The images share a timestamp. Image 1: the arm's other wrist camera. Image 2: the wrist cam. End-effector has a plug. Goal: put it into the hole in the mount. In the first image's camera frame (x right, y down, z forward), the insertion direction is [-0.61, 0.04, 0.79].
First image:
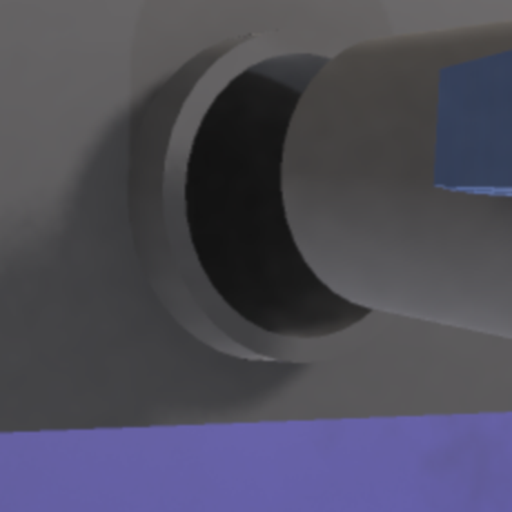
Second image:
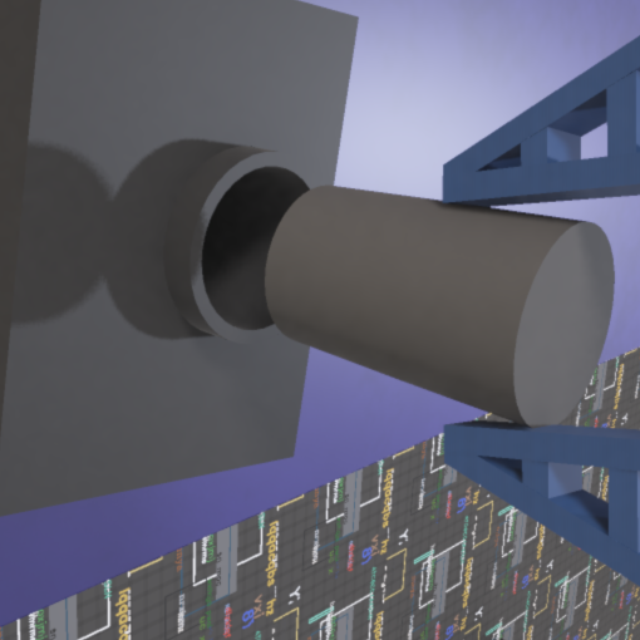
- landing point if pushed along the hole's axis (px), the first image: x=308, y=178
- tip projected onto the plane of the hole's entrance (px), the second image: x=257, y=248

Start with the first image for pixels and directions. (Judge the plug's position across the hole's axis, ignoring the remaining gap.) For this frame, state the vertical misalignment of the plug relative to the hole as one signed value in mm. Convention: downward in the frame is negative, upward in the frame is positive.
+1 mm

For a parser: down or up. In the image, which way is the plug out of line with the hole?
up
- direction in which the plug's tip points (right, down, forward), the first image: [-0.61, -0.03, 0.80]
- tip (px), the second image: x=318, y=264
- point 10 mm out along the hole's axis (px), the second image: x=314, y=262
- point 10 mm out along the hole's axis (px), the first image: x=377, y=191

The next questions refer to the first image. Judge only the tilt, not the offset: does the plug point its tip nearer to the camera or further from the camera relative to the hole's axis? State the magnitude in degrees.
0°
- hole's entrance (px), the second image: x=264, y=249

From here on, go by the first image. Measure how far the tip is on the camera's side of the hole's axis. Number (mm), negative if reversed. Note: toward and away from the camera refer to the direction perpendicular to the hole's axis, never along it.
0
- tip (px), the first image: x=394, y=173
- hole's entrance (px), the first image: x=306, y=195
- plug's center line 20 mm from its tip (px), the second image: x=438, y=294

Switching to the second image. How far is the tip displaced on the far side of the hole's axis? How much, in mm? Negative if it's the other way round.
-1

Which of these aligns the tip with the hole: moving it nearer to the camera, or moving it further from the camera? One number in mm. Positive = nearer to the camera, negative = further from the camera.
-1
